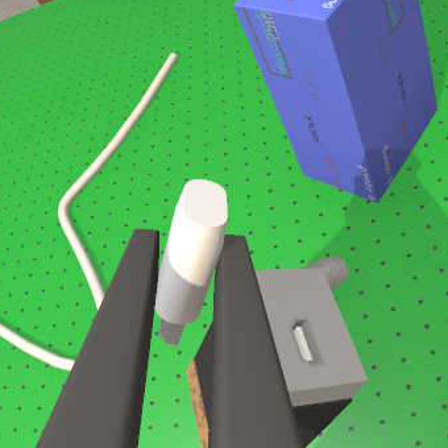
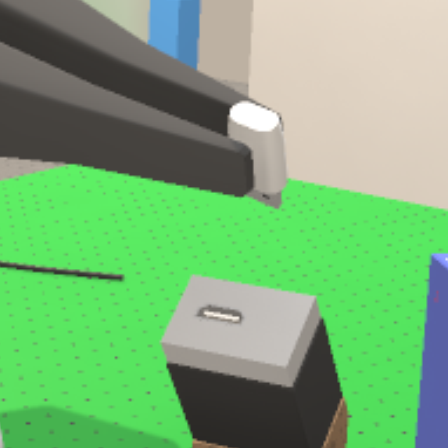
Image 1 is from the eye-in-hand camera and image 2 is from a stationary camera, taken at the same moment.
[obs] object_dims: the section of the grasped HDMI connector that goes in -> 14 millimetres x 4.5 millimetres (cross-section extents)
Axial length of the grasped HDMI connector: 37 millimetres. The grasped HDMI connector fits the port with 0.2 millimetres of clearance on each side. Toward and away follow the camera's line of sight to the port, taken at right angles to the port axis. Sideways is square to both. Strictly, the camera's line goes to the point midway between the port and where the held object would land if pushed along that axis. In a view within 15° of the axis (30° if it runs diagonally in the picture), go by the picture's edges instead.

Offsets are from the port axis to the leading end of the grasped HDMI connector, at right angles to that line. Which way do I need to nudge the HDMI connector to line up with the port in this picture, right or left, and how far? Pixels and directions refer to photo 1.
Right, 32.2 mm
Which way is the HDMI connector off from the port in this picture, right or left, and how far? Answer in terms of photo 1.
Left, 32.2 mm
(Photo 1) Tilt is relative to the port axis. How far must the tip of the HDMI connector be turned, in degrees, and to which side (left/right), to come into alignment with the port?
4 degrees, left
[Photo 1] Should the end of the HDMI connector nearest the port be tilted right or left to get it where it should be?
left
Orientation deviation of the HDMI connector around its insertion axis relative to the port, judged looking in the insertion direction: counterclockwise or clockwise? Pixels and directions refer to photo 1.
clockwise
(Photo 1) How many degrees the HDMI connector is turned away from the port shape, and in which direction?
13° clockwise
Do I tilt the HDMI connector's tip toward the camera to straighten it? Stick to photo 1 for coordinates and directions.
No.
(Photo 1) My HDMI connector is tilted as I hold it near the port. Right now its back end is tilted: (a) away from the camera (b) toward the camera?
a
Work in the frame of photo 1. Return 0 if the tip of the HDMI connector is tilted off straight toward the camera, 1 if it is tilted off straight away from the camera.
0
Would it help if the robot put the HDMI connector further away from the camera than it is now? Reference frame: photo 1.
Yes
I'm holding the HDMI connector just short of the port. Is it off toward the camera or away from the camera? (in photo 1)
It's off toward the camera.
